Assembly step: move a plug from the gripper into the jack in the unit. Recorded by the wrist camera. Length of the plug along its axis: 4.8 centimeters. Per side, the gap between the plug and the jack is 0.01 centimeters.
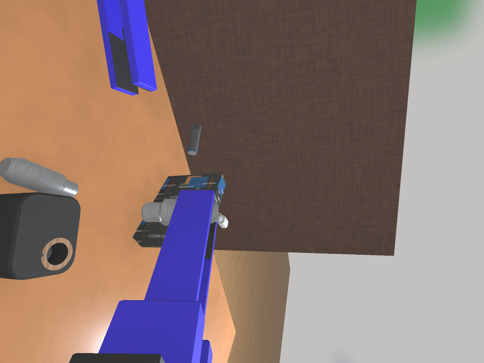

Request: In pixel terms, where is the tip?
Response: [144, 212]
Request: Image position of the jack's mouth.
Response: [57, 253]
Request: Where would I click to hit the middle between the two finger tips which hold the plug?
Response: [199, 206]
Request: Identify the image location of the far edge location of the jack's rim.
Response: [67, 253]
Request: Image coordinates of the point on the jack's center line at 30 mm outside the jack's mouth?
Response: [96, 255]
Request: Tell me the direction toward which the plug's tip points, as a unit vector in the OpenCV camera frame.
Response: [-1.00, 0.00, 0.02]
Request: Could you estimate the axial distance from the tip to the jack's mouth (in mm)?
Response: 40.4 mm
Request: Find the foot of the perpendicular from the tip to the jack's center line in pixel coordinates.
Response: [111, 256]
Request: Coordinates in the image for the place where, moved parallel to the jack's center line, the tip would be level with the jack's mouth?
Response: [96, 212]
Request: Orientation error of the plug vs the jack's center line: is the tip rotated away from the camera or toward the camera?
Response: toward
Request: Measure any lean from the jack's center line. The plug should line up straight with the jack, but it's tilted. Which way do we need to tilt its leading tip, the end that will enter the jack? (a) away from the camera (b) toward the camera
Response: a
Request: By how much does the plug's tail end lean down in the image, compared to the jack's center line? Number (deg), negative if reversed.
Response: -1
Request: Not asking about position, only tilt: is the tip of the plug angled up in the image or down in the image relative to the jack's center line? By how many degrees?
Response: down, 1 degree
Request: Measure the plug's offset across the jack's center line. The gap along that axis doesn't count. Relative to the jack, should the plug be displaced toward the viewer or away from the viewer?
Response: Toward the viewer
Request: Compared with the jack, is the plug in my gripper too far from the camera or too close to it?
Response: It's too far from the camera.
